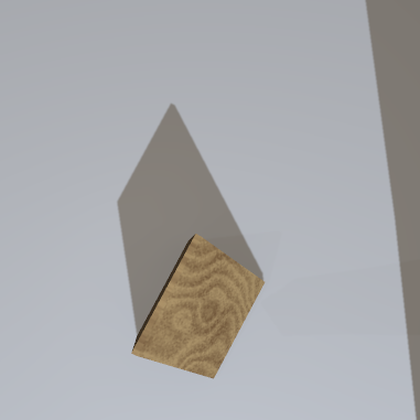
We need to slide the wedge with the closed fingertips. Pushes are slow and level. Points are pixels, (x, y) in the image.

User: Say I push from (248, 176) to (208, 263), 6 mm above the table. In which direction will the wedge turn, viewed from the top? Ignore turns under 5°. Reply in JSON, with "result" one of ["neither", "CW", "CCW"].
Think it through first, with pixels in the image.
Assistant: In the image, it goes mostly down.
The center of mass is at (191, 305).
The push's line passes through the center of mass.
Pushing down, through the center of mass, slides it with almost no turn.
Answer: {"result": "neither"}
